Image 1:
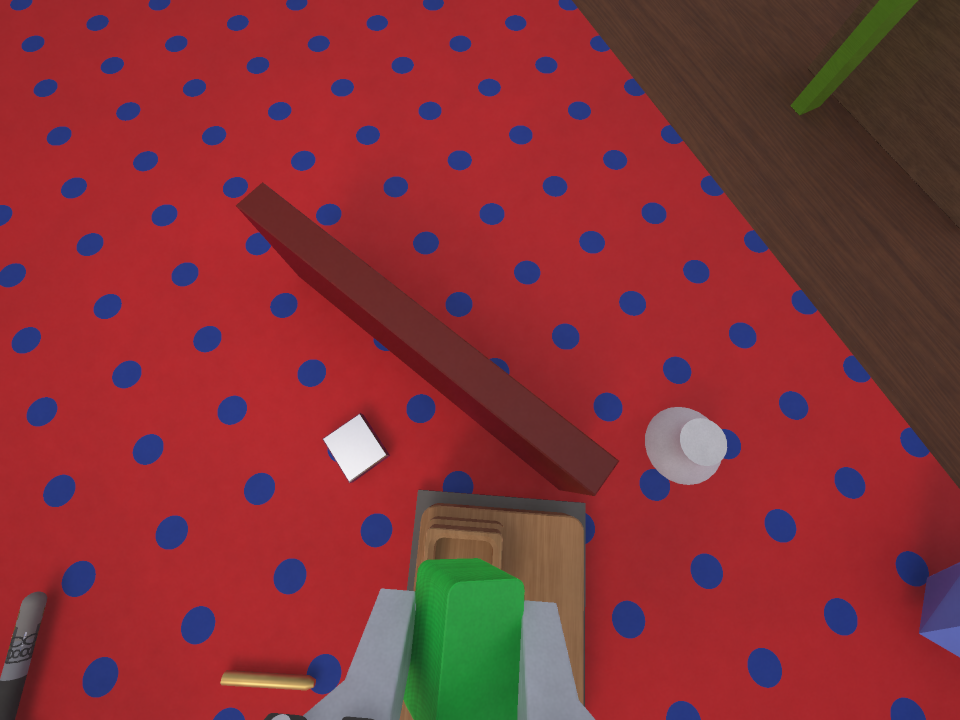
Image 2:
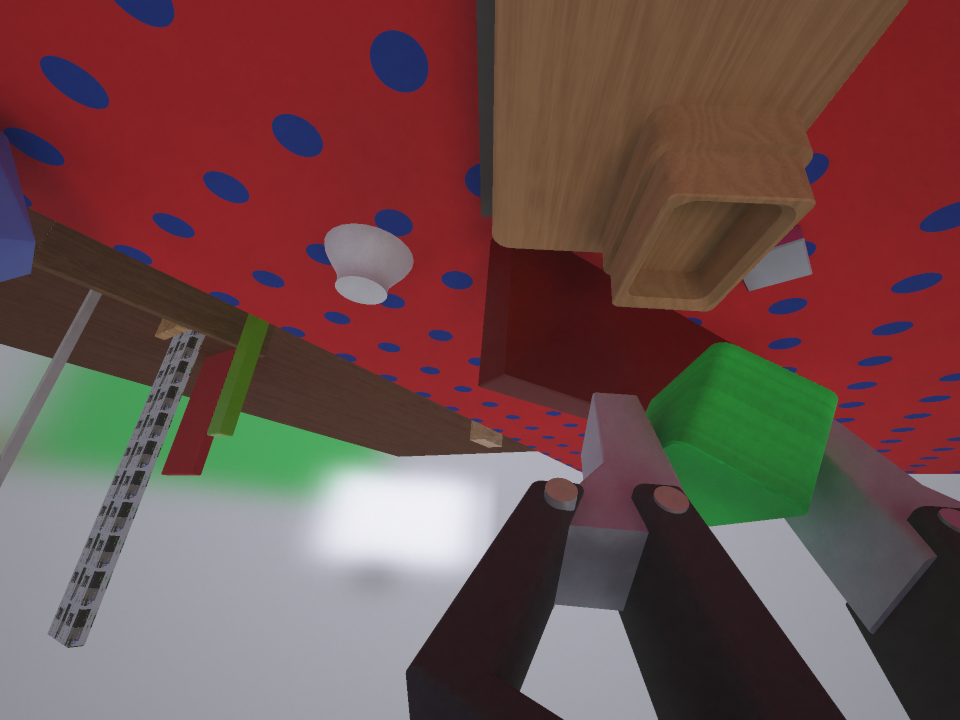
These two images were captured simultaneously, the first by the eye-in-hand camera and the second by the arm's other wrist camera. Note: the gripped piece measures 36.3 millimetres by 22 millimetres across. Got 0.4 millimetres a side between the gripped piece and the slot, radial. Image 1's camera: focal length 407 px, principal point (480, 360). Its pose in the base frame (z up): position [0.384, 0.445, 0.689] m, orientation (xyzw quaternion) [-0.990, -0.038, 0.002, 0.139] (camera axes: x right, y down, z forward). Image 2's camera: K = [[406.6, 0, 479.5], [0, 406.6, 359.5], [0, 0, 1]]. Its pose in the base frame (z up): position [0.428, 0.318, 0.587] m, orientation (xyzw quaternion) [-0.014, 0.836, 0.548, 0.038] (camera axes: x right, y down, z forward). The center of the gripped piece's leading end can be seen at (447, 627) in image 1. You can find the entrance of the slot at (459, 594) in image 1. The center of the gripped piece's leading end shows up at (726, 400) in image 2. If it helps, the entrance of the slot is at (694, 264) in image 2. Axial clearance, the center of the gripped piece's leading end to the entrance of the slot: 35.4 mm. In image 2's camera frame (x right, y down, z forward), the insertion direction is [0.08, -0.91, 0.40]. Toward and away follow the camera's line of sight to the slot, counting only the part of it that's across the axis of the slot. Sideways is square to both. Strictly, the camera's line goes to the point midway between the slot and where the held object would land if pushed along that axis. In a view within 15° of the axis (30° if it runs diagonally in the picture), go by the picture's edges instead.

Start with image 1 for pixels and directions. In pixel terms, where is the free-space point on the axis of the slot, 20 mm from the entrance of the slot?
(457, 611)
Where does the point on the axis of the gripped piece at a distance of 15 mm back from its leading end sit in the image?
(470, 650)
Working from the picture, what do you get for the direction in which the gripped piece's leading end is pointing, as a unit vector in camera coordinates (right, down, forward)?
[-0.46, 0.18, 0.87]
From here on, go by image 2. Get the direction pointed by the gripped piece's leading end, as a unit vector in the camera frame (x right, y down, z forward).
[0.53, -0.77, 0.36]
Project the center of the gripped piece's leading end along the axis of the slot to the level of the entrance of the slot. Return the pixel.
(703, 265)
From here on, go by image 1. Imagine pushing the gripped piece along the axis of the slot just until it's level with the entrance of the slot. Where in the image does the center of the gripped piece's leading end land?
(453, 593)
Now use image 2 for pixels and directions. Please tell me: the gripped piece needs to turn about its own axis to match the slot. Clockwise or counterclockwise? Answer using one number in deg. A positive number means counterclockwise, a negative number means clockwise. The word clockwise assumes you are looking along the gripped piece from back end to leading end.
0
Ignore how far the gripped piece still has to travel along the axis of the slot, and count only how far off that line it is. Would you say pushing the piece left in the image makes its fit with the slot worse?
No
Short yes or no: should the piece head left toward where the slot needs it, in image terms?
Yes
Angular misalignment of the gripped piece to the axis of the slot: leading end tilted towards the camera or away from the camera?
away
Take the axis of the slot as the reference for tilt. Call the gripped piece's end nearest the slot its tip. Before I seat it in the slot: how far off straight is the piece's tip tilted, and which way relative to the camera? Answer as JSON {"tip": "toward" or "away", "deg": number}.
{"tip": "away", "deg": 16}
